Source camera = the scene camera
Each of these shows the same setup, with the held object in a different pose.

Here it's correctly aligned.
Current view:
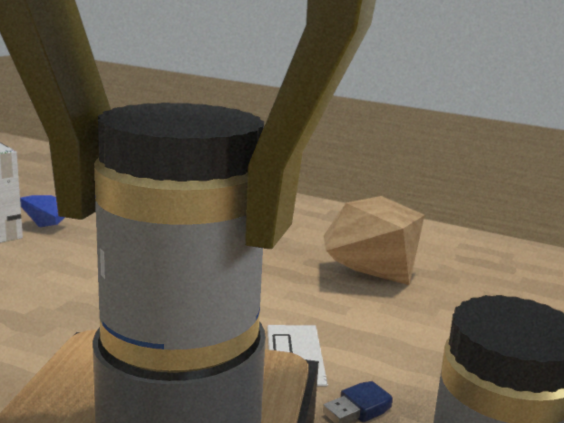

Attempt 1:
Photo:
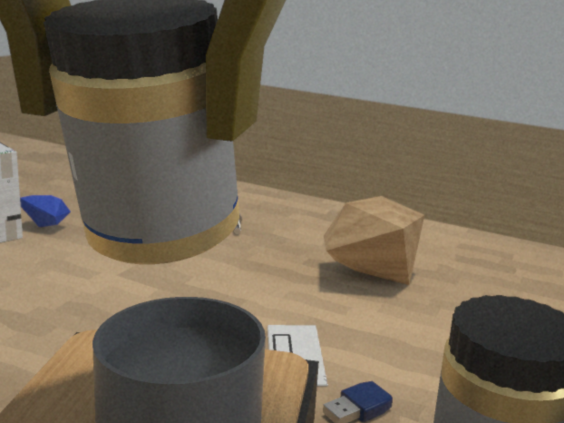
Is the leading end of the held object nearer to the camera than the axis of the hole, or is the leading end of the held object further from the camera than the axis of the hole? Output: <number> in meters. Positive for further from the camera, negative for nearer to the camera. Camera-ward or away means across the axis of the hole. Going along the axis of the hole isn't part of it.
+0.0189
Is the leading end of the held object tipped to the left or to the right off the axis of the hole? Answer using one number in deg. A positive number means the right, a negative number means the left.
+7.1
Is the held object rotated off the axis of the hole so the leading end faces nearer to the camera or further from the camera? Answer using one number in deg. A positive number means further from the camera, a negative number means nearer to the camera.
+9.1
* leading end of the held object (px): (164, 225)
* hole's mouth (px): (181, 335)

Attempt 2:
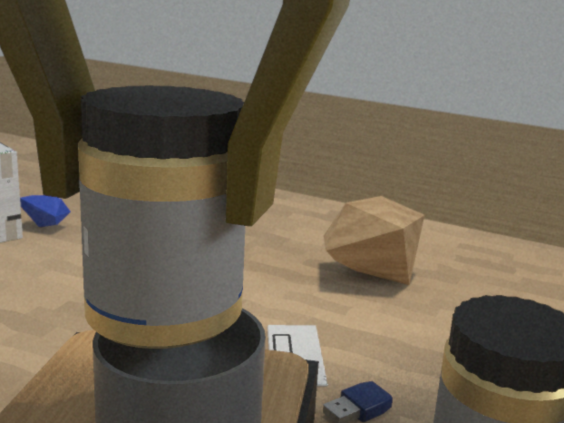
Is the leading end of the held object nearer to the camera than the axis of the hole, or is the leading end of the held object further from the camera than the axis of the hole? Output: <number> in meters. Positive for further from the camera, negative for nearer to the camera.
+0.0069
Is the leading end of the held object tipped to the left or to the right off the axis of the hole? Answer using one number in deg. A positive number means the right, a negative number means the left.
0.0
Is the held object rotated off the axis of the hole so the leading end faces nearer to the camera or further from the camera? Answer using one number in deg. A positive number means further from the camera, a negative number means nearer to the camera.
0.0
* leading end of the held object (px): (165, 311)
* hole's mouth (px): (181, 335)
